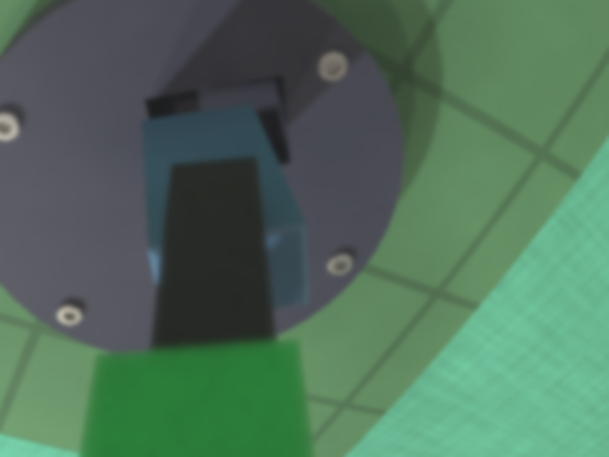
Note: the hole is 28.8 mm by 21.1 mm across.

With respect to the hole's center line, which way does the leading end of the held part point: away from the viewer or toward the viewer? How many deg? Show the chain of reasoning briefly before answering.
If it were straight, the held part would be seen about 28° from end-on
It's seen about 25° from end-on
Its tail end leans 28 - 25 = 3° toward the viewer, so its leading end points away from the viewer
So: Away, 3°
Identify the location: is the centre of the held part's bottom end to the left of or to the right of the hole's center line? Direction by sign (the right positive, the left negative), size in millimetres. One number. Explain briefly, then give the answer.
Leading end at (200, 143), hole at (220, 132)
Gap along the axis ≈ 2.7 mm
Pushed straight in, it lands at (199, 137)
Its miss has a component of 22.0 px to the left
Scale that way ≈ 4.74 px/mm
Offset = 22.0 / 4.74 = 4.6 mm
So: -4.6
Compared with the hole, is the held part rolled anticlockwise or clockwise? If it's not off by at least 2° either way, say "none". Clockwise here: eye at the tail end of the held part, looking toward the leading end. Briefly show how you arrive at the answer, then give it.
Across its leading end, its midline runs from (151, 150) to (250, 135)
Matched to the hole, that would run from (151, 152) to (250, 134)
So it's rolled about 1° clockwise
So: none
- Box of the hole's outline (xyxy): [144, 75, 291, 186]
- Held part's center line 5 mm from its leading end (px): (203, 153)
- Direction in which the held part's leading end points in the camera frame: [-0.14, -0.52, 0.84]
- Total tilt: 2°
